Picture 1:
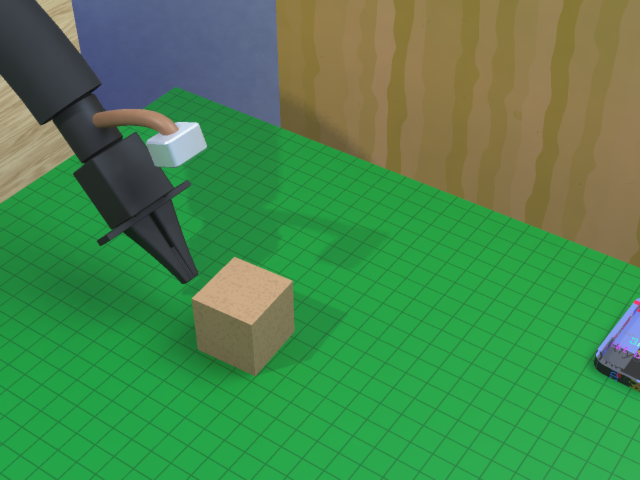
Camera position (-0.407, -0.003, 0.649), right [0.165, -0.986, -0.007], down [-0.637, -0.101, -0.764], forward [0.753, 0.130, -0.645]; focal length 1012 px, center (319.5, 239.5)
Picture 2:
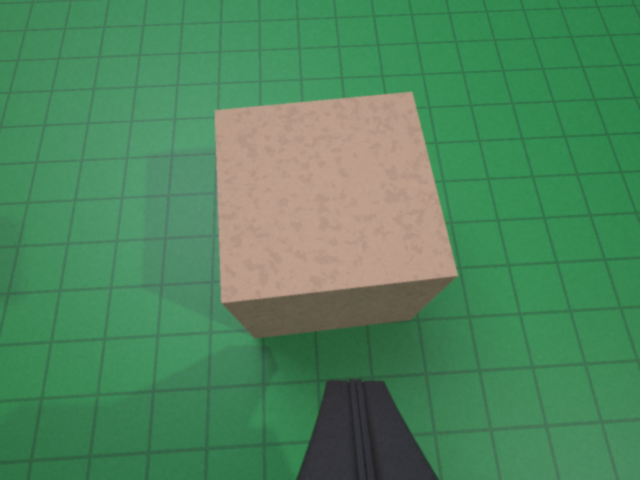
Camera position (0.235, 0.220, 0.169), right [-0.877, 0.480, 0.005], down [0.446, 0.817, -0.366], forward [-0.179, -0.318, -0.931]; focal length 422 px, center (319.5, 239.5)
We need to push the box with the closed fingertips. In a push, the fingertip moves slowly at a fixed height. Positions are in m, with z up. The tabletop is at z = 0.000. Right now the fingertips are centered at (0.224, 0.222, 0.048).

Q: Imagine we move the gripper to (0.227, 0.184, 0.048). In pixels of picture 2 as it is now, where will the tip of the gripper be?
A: (283, 277)

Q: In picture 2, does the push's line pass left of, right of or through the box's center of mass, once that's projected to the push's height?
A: Left of it

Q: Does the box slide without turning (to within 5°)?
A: No
